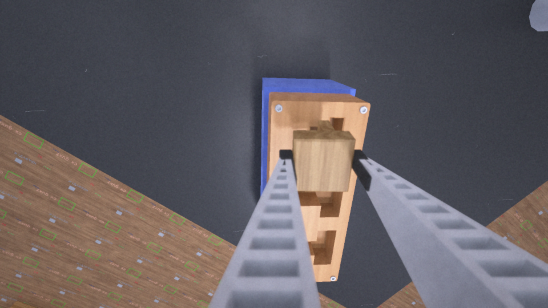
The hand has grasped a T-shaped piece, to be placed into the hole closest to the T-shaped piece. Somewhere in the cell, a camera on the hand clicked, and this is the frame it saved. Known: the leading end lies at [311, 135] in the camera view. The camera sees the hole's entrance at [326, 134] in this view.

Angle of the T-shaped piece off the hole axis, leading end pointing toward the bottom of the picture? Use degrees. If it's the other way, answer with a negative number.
-1
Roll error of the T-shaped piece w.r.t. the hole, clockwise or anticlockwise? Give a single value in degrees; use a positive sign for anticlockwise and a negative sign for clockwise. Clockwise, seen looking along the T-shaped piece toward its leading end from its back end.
2
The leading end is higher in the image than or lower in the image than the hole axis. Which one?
Higher
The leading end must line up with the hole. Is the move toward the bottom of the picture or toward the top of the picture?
Down
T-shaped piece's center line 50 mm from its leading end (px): [321, 165]
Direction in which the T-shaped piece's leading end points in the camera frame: [0.03, -0.41, 0.91]
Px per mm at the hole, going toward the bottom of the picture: 1.2
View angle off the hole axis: 24 degrees
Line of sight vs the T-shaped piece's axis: 21 degrees
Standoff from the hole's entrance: 13.1 mm
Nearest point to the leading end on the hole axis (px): [330, 139]
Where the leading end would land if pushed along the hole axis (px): [308, 129]
